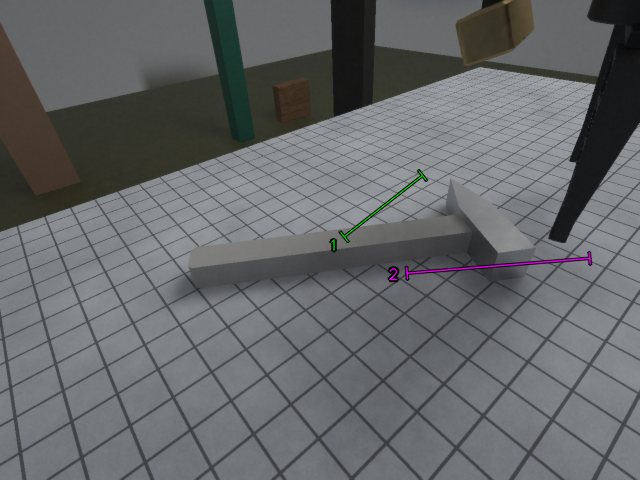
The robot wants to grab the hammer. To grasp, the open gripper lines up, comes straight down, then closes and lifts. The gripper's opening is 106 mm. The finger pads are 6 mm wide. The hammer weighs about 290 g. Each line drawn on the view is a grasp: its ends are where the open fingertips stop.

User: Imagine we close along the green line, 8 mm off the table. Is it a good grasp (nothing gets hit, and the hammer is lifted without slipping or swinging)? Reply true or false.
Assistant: false
